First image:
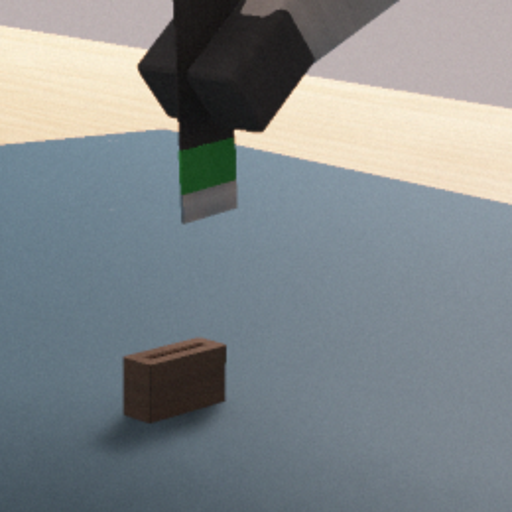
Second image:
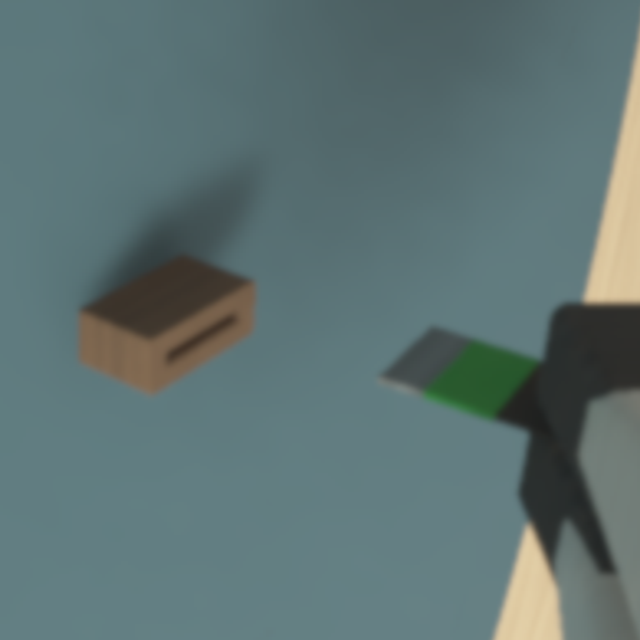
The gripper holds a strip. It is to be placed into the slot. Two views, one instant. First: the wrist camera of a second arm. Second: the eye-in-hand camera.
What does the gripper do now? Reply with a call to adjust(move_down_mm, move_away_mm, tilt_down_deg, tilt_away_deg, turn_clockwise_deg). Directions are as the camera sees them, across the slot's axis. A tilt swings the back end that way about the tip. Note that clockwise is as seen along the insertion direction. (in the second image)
adjust(5.1, 3.6, 3, -4, 0)
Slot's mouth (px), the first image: (175, 350)
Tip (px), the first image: (209, 215)
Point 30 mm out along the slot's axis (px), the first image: (177, 141)
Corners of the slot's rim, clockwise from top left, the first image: (145, 357), (199, 343), (204, 344), (150, 358)
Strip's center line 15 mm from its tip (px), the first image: (206, 106)
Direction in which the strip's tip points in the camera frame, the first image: [0.03, 0.91, 0.40]
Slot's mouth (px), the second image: (205, 336)
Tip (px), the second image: (405, 353)
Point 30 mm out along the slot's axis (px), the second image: (496, 457)
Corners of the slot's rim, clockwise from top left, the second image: (168, 353), (240, 310), (240, 320), (167, 364)
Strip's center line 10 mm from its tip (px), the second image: (517, 389)
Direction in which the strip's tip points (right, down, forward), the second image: [-0.80, -0.28, 0.53]
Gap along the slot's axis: 20.5 mm
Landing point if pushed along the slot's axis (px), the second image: (207, 276)
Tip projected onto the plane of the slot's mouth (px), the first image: (207, 359)

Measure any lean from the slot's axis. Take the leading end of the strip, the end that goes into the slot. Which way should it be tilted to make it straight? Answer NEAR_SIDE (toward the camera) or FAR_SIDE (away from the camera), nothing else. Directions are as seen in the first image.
NEAR_SIDE

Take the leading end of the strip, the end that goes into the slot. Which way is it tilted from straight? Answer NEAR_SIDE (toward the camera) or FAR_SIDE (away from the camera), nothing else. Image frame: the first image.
FAR_SIDE
